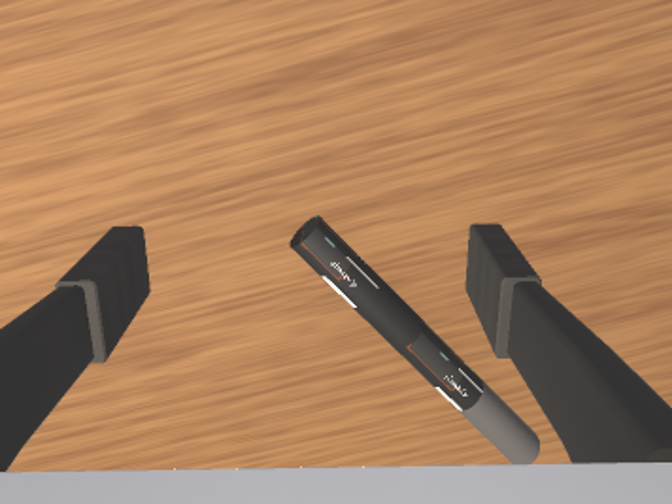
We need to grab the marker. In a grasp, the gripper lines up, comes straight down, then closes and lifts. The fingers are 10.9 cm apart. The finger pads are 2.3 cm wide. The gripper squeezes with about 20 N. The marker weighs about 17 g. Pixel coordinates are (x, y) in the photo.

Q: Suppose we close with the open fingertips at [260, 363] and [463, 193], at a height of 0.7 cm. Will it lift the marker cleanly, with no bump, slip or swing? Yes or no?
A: Yes
